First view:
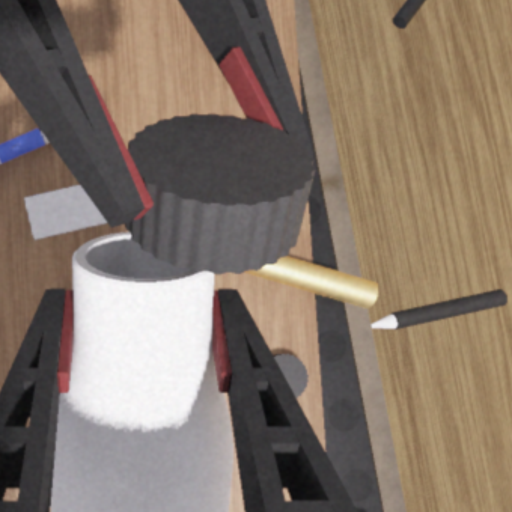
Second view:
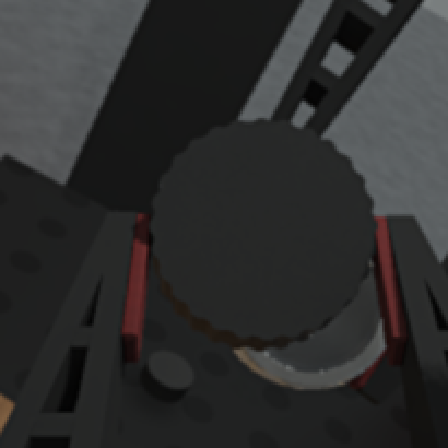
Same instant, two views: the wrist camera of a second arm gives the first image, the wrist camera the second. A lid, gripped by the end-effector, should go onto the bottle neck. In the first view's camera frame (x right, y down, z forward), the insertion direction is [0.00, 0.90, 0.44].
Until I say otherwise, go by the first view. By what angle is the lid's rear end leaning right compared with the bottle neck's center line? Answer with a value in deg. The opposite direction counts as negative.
+3

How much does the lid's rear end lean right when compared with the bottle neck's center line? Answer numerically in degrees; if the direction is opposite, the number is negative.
+3

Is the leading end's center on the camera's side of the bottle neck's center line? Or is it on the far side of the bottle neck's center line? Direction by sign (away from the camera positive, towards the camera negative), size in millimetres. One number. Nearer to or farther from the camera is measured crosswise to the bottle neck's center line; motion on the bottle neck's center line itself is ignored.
-1

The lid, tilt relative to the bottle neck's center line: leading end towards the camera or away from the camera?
Away

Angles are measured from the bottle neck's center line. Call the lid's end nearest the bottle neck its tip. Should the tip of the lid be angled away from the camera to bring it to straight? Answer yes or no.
no

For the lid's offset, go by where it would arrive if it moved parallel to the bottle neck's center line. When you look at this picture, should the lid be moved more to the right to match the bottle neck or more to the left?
left
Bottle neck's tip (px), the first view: (143, 254)
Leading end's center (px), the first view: (210, 220)
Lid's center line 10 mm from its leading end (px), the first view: (217, 171)
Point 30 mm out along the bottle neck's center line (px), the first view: (146, 90)
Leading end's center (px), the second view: (256, 247)
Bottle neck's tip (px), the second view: (312, 302)
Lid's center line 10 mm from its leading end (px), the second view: (262, 231)
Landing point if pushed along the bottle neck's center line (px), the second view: (259, 246)
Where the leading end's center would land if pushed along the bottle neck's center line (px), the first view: (208, 259)
